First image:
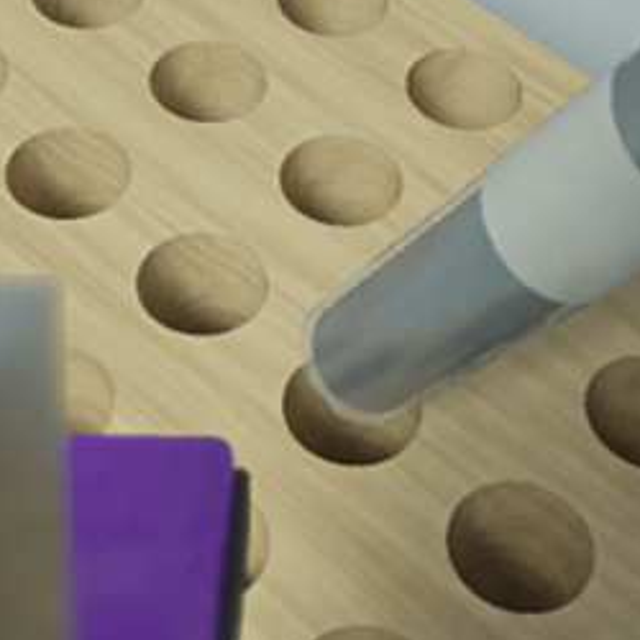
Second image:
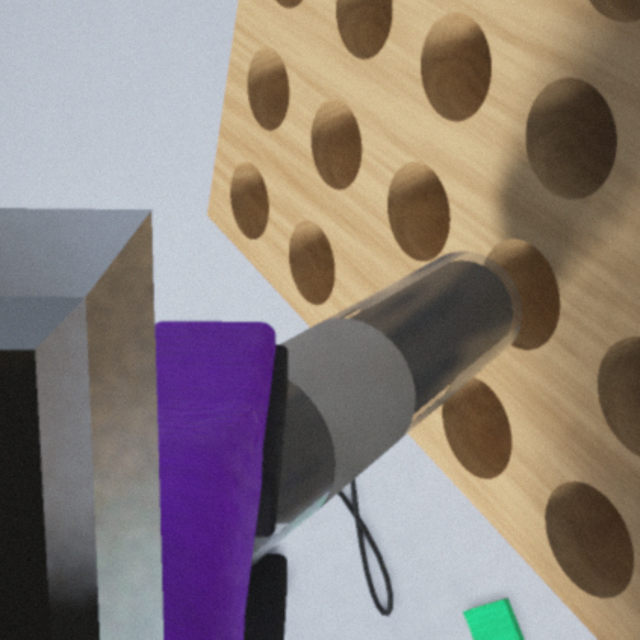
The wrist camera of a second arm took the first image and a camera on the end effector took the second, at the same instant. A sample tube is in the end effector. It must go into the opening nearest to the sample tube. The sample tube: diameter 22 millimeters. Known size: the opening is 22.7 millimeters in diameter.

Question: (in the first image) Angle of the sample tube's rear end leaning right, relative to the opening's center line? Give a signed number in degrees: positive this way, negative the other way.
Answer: +26
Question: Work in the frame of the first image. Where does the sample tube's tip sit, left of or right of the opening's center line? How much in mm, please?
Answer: 0 mm
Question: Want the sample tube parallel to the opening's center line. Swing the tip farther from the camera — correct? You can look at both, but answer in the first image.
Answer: no
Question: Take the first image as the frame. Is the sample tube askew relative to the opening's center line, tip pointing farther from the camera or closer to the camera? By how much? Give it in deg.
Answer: farther, 8°
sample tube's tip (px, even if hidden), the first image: [359, 359]
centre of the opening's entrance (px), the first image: [351, 406]
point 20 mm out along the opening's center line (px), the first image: [363, 332]
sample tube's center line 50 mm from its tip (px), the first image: [557, 221]
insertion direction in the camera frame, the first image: [-0.05, 0.61, 0.79]
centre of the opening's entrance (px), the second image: [518, 294]
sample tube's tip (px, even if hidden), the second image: [469, 305]
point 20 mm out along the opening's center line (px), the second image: [442, 311]
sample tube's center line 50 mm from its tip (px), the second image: [349, 387]
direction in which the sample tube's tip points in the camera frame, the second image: [0.50, -0.20, 0.84]
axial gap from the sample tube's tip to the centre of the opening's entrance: 13 mm
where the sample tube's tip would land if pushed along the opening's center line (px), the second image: [518, 294]
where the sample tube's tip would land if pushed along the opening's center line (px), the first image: [352, 406]
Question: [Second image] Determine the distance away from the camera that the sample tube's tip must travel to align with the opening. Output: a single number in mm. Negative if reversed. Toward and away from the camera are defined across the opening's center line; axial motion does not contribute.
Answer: 0
